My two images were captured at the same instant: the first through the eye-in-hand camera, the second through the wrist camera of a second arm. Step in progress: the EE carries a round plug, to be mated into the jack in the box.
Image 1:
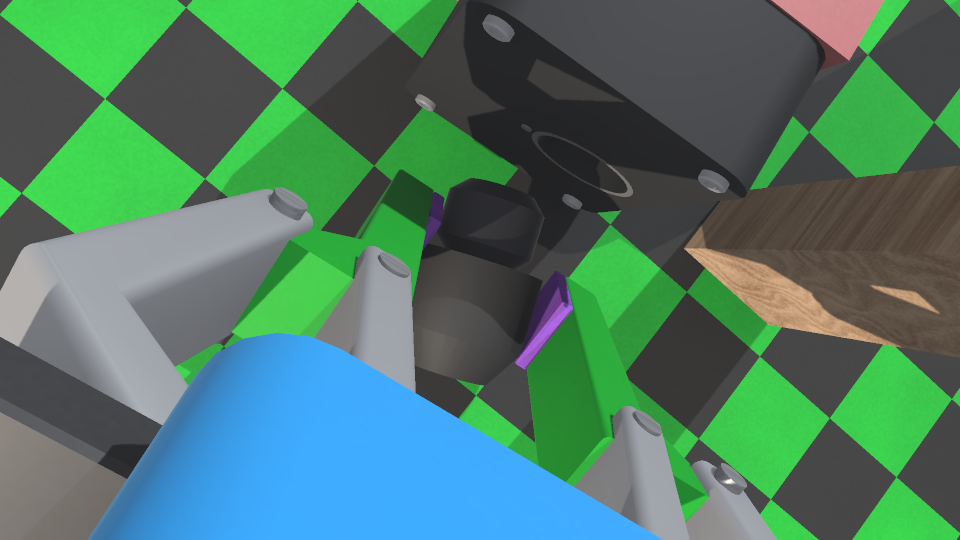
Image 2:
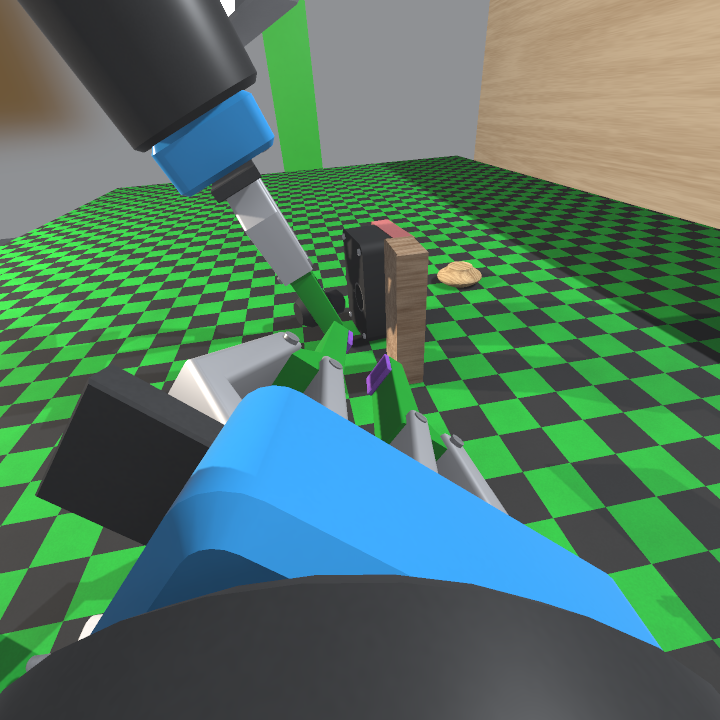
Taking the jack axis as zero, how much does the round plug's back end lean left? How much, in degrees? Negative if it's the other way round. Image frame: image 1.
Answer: -14

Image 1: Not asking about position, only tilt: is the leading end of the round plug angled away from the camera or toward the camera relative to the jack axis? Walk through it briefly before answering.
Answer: If it were straight, the round plug would be seen about 80° from end-on
It's seen about 82° from end-on
Its back end leans 82 - 80 = 2° away from the camera, so its leading end points toward the camera
So: toward

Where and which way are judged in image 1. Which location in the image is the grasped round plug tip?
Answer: [501, 189]

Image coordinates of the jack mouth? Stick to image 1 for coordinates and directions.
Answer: [581, 164]

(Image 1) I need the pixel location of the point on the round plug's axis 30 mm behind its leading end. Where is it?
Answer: [452, 344]

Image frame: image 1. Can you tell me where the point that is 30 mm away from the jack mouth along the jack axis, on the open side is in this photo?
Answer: [496, 304]

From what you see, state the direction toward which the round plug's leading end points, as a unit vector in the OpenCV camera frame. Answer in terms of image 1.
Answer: [0.30, -0.95, 0.04]

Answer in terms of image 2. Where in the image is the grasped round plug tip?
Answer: [341, 300]

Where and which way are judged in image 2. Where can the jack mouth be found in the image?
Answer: [359, 297]

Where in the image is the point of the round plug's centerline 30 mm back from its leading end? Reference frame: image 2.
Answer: [304, 311]

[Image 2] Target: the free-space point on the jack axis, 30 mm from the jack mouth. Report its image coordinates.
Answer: [318, 304]

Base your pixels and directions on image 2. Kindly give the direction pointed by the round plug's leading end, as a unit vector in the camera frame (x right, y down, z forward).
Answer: [0.85, -0.34, 0.40]

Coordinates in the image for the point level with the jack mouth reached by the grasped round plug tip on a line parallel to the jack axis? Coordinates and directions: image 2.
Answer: [355, 297]

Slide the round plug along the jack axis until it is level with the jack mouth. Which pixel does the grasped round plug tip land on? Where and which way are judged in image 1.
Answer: [532, 138]
